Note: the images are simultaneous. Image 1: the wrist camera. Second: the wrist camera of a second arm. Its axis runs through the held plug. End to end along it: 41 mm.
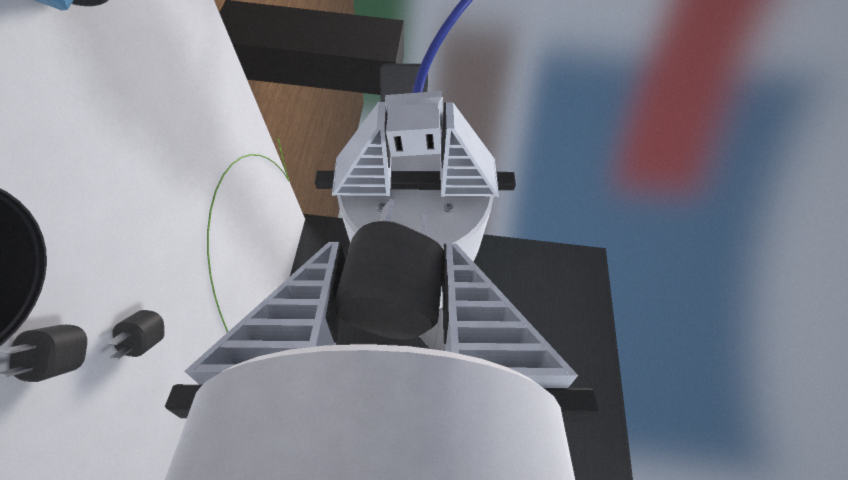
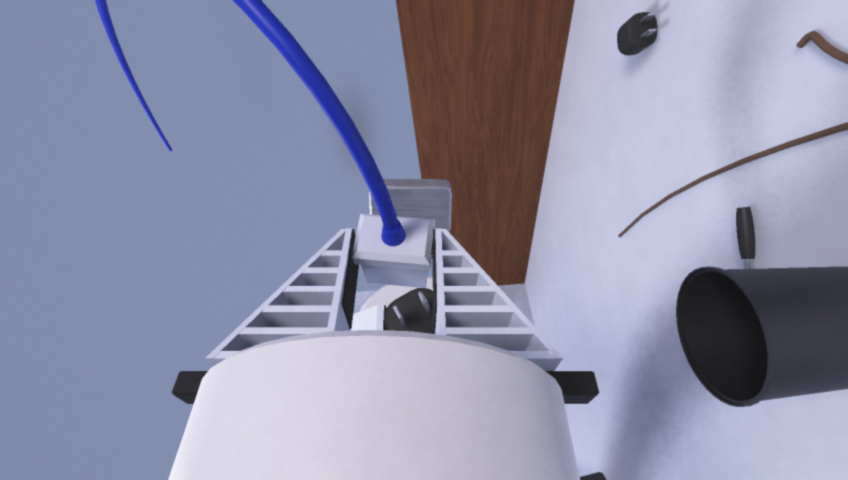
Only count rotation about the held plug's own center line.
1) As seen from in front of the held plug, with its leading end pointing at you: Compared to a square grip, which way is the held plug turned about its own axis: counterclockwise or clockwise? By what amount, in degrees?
counterclockwise, 30°
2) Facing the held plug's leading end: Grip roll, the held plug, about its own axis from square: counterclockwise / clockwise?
counterclockwise
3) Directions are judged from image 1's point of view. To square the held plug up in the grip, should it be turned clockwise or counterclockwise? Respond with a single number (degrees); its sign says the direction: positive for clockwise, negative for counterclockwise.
-30
